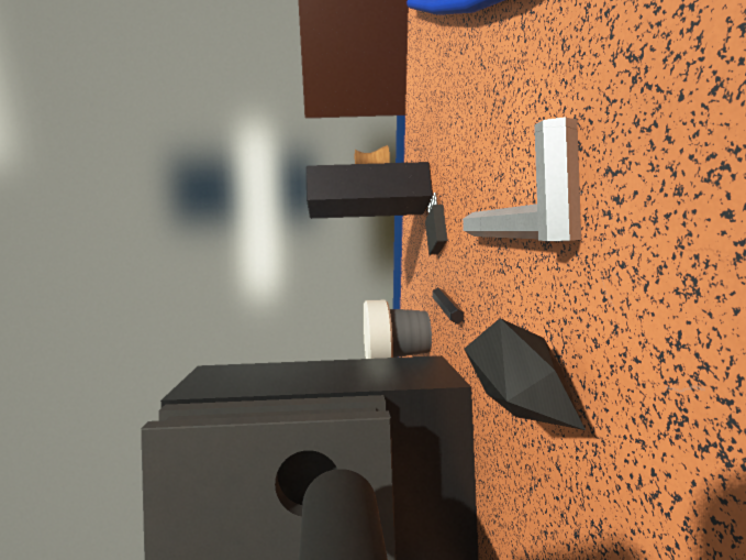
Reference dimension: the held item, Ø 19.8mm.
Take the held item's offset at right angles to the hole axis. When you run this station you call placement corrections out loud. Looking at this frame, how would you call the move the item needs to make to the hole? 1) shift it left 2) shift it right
1

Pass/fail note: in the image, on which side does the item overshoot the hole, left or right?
Right

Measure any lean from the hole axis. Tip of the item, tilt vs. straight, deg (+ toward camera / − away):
3.2°

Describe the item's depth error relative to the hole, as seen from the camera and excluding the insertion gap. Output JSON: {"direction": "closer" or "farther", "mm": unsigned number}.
{"direction": "closer", "mm": 4}

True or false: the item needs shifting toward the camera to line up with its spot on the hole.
False
